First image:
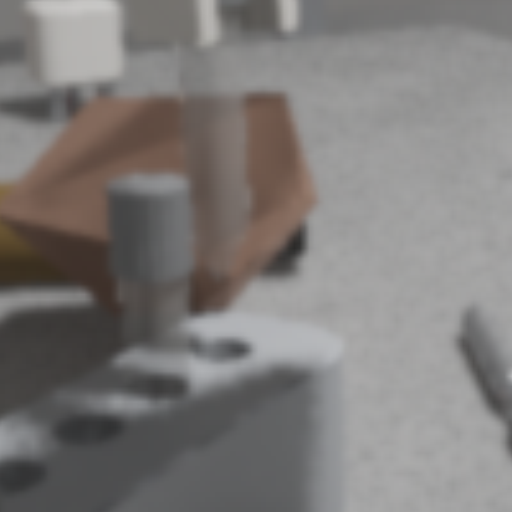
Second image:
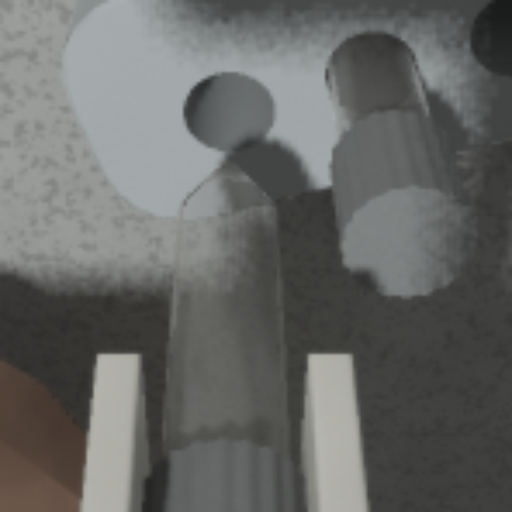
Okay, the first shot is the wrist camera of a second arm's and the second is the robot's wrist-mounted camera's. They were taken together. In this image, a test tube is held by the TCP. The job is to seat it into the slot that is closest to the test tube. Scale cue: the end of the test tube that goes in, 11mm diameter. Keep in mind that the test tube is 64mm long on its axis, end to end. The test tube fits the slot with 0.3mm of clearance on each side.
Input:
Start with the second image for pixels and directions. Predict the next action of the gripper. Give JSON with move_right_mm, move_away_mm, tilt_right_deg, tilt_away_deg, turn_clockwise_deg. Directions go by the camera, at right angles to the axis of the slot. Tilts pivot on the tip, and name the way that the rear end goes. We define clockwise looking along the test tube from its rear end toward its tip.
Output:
{"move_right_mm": 0.2, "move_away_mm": 0.0, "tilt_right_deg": 0, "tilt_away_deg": 0, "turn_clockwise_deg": 0}
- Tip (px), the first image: (219, 277)
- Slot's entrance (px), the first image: (222, 350)
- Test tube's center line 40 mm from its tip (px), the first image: (210, 56)
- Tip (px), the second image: (227, 172)
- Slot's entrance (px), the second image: (229, 112)
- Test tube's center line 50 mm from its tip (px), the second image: (225, 500)
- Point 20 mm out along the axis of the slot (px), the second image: (230, 201)
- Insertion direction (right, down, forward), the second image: [0.00, -0.61, 0.79]
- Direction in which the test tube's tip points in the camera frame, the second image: [0.01, -0.61, 0.79]
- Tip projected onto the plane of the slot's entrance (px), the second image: (227, 112)
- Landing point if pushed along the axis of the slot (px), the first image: (223, 349)
